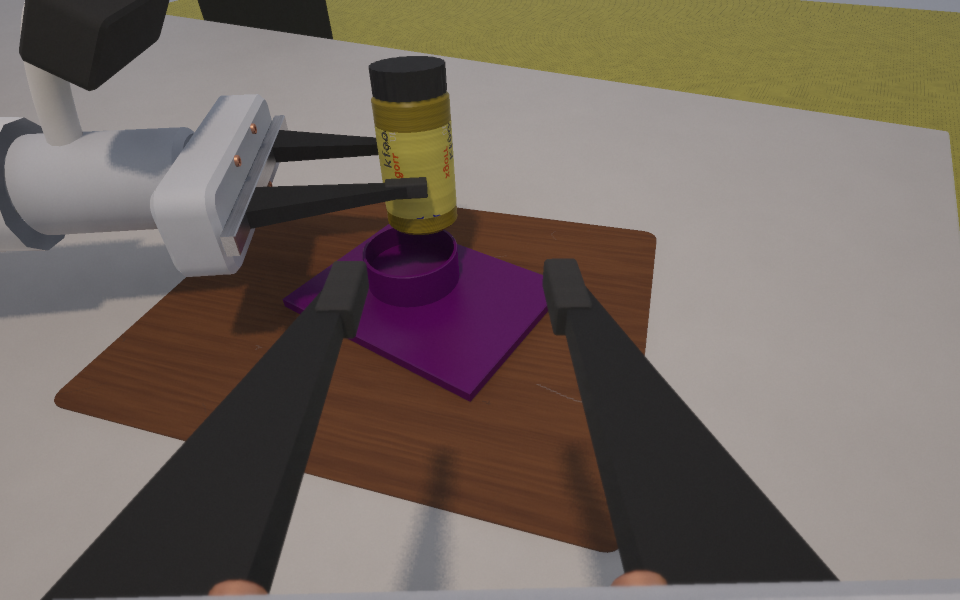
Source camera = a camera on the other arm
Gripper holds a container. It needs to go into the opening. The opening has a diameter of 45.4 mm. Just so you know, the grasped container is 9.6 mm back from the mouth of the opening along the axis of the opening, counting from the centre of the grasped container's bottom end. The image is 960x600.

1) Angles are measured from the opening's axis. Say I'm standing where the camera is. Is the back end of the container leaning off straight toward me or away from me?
Away

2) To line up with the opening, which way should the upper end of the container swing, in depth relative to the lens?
Toward the lens

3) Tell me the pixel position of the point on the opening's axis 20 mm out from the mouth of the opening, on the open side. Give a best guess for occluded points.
[404, 215]

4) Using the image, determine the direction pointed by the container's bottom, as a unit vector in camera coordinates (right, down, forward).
[0.04, 0.82, 0.57]

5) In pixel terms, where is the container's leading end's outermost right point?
[453, 217]

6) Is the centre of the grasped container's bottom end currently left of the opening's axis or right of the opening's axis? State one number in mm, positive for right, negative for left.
9

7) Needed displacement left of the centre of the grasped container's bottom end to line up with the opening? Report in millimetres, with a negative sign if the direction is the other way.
9

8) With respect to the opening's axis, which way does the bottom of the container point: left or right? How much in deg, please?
left, 1°

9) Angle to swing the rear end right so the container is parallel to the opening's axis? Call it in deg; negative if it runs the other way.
-1

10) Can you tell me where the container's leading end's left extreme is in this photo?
[392, 223]

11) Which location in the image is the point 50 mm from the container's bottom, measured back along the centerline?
[413, 123]

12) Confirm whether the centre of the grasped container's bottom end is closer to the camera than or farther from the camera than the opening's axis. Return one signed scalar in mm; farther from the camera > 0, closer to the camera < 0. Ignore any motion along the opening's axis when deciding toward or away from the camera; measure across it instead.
10

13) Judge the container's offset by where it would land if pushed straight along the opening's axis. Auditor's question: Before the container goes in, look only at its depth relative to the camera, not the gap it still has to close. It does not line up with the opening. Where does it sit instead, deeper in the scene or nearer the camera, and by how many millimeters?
Deeper in the scene, 10 mm

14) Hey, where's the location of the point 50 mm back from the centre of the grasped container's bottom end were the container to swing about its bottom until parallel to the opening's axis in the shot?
[411, 127]

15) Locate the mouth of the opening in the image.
[409, 248]

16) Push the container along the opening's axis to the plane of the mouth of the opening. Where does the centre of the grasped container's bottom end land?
[425, 236]

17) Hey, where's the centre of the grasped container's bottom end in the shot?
[423, 220]

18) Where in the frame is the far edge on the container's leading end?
[421, 208]
